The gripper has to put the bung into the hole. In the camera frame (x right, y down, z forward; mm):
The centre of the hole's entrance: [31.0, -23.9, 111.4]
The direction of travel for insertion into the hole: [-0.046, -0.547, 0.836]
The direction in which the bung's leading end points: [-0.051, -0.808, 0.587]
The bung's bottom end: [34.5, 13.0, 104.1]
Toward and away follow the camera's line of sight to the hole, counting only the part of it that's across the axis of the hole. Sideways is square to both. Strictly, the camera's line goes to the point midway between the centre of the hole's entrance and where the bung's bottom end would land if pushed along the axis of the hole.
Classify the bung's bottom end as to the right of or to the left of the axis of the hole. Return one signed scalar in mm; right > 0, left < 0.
-13.2
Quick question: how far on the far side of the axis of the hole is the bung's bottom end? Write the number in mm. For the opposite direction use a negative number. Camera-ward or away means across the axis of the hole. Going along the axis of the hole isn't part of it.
23.5
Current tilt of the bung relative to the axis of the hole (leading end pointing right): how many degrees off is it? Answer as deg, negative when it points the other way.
11
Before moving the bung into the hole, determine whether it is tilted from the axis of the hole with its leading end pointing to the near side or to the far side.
Near side
